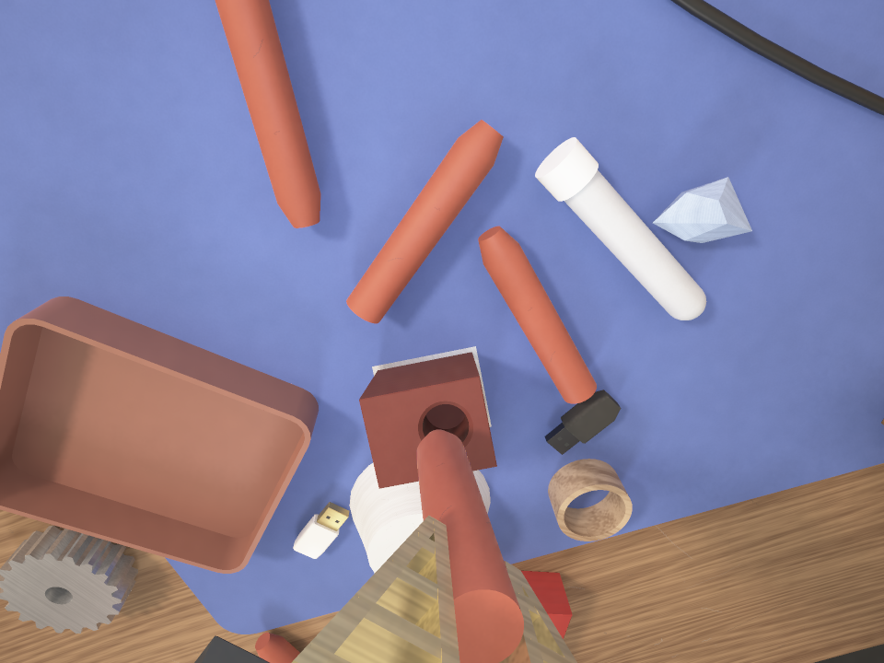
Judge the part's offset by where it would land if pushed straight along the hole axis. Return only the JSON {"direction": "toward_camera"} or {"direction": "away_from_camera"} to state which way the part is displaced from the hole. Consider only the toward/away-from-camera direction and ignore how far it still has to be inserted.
{"direction": "away_from_camera"}
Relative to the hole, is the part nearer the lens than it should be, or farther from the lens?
Farther
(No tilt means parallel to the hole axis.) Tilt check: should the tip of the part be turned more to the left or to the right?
right
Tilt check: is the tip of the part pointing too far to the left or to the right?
left
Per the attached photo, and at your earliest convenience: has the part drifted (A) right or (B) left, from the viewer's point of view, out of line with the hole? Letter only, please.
B
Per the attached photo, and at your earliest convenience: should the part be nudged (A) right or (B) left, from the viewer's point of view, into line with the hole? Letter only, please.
A
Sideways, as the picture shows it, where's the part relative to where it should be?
Too far left
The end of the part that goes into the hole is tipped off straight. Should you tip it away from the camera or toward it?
away
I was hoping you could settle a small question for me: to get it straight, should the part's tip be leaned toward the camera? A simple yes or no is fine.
No
